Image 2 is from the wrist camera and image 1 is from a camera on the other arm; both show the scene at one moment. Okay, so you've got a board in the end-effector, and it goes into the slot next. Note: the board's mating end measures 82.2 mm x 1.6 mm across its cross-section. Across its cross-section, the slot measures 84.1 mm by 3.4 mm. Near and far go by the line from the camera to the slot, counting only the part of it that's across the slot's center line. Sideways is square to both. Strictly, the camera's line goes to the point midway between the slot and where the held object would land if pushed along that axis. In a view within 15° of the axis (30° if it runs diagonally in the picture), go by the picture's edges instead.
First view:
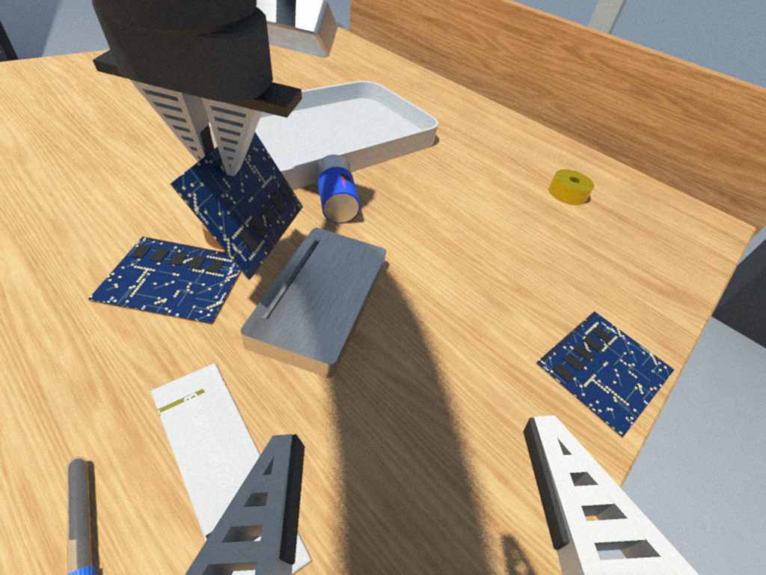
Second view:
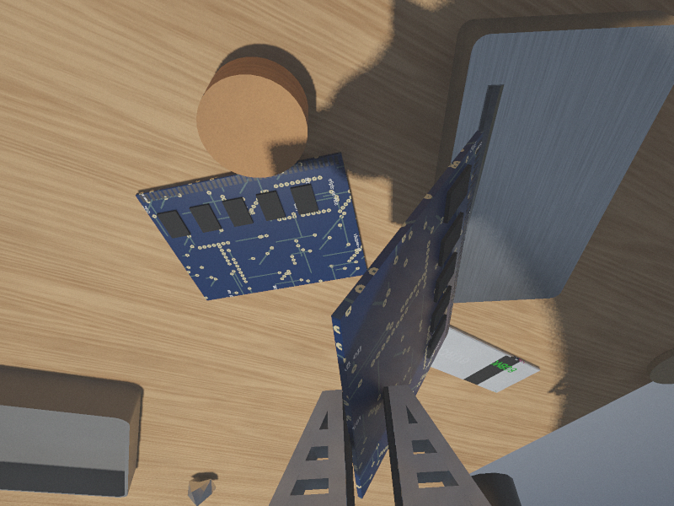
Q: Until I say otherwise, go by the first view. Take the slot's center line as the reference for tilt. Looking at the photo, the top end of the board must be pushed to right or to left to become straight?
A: right
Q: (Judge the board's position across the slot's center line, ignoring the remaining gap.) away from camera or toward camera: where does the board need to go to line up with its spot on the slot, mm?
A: toward camera, 6 mm
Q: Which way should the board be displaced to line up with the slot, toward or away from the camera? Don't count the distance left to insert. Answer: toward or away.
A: toward
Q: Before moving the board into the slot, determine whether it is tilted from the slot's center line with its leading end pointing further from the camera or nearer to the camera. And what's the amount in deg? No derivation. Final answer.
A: 18 degrees nearer
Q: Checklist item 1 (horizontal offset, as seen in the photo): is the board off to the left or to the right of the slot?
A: Left
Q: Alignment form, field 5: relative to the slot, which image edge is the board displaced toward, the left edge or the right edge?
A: Left edge
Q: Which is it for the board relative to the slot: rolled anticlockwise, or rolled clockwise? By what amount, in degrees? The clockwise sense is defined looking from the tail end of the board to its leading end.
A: 3 degrees anticlockwise
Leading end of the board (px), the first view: [278, 239]
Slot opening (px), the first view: [293, 275]
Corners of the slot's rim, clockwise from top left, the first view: [315, 239], [319, 241], [267, 318], [262, 316]
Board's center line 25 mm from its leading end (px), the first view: [256, 208]
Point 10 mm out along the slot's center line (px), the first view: [293, 265]
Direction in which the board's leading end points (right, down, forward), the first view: [0.43, 0.73, 0.54]
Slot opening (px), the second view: [468, 202]
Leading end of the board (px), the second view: [459, 253]
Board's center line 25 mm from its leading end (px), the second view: [427, 307]
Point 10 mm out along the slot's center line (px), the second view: [476, 219]
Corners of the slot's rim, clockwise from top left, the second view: [489, 87], [501, 87], [453, 278], [446, 279]
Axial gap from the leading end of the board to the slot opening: 28 mm
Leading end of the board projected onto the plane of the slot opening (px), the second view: [440, 200]
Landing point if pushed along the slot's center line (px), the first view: [280, 269]
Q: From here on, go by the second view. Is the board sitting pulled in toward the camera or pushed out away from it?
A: Pulled in toward the camera, 6 mm.
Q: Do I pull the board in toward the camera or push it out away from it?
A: Push it out away from the camera, 6 mm.
